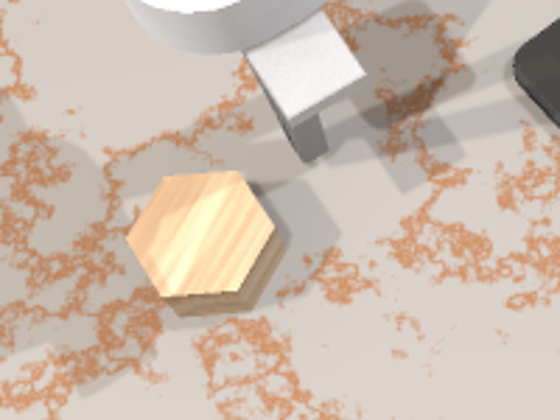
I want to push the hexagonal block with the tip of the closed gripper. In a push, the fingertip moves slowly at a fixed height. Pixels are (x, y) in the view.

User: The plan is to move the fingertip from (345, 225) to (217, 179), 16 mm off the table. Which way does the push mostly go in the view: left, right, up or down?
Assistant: left

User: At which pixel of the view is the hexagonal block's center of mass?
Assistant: (208, 244)

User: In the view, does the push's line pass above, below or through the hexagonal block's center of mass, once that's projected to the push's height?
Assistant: Above it

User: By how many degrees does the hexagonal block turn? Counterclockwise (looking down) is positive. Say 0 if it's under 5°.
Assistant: 23
